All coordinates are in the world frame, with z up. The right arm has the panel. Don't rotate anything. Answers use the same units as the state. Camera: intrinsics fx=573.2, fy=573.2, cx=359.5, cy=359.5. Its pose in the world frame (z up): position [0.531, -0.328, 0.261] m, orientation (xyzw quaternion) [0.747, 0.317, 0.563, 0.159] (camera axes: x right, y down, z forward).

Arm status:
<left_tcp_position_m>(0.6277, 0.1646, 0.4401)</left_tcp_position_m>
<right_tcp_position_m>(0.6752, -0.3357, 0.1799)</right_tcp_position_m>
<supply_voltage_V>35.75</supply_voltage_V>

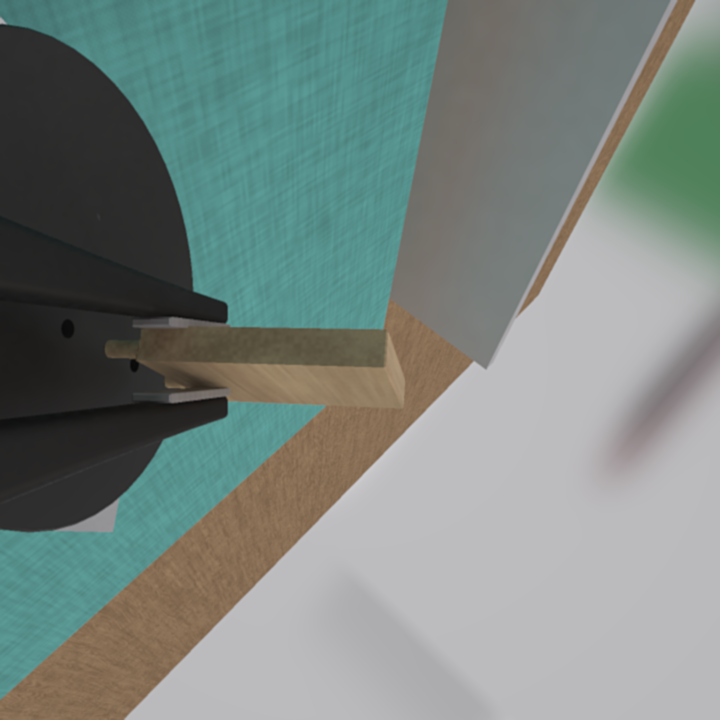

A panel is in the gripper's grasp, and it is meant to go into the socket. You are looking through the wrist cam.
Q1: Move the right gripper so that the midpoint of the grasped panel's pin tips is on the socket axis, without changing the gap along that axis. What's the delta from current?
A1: (-0.0066, 0.0023, -0.0018)
